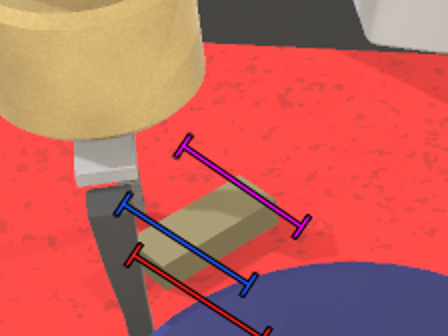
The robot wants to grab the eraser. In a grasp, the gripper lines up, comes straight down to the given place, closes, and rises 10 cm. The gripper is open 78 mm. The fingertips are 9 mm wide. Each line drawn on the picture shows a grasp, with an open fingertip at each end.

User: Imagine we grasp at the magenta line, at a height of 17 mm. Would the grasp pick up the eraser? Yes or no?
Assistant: No
